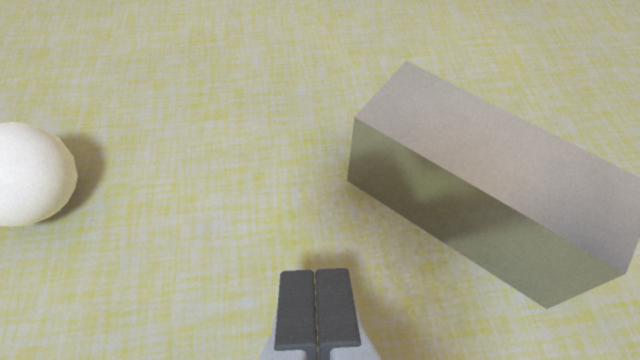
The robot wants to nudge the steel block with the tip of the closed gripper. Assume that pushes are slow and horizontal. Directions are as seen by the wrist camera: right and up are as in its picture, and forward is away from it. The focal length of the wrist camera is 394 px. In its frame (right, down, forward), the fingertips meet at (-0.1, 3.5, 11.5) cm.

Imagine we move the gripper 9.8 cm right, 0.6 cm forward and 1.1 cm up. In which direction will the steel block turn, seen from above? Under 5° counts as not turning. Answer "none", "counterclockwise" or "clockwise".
counterclockwise

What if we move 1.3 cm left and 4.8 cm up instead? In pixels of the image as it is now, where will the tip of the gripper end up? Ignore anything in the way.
(271, 135)

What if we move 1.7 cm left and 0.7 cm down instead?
(258, 323)
